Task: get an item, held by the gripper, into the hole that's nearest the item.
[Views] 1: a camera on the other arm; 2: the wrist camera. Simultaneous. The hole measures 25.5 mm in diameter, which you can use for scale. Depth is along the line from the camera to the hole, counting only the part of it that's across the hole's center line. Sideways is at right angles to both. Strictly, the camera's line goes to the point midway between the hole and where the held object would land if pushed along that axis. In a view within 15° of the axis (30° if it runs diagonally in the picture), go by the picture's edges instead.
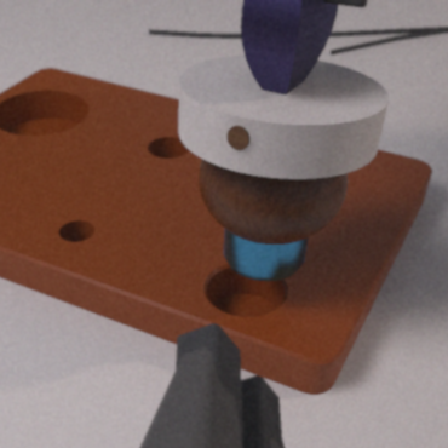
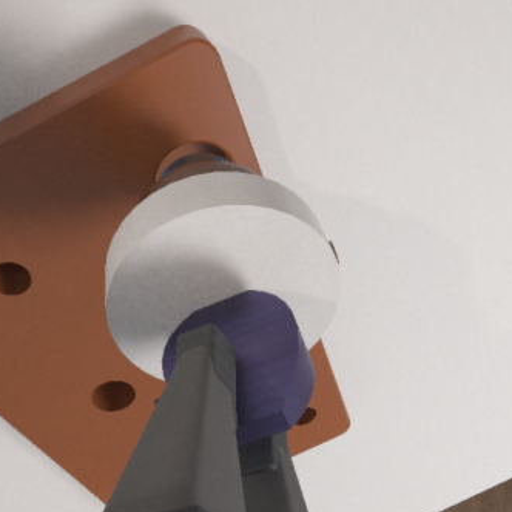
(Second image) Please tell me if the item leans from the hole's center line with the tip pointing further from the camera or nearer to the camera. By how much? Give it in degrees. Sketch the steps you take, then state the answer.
Tip at (198, 190)
50 mm back along its center line: (224, 305)
If it were straight, that would be at (247, 291)
The difference has a component of 2.9 px further from the camera
At about 3.43 px/mm, that's 2.9 / 3.43 = 0.8 mm
Its rear end leans asin(0.8 / 50) = 1° that way, so its tip points nearer to the camera
Answer: 1° nearer

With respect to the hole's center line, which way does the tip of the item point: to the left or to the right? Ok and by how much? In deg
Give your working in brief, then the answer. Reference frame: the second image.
Tip at (198, 190)
50 mm back along its center line: (224, 305)
If it were straight, that would be at (247, 291)
The difference has a component of 25.9 px to the left
At about 4.46 px/mm, that's 25.9 / 4.46 = 5.8 mm
Its rear end leans asin(5.8 / 50) = 7° that way, so its tip points to the right
Answer: 7° right

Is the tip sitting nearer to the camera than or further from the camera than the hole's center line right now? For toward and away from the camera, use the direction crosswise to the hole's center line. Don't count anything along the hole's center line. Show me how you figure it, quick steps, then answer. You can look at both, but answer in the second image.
The second image: tip at (198, 190), hole at (196, 184)
The first image: tip at (263, 260), hole at (245, 288)
Let g be the gap along the axis, d the offset away from the second image's camera, and s the offset to the right in the second image
s ≈ -0.2 mm
In the second image it looks 1.7 mm out along the axis: 0.47 g + 0.88 d = 1.7
In the first image it looks 8.7 mm out along the axis: 0.76 g + 0.24 d - 0.61 s = 8.7
Solving: g = 12.8 mm, d = -4.9 mm
Answer: Nearer
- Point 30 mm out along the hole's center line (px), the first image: (251, 209)
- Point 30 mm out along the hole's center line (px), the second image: (220, 234)
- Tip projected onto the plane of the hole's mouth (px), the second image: (189, 171)
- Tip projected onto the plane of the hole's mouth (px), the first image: (260, 292)

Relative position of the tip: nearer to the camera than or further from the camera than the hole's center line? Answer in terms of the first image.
Nearer
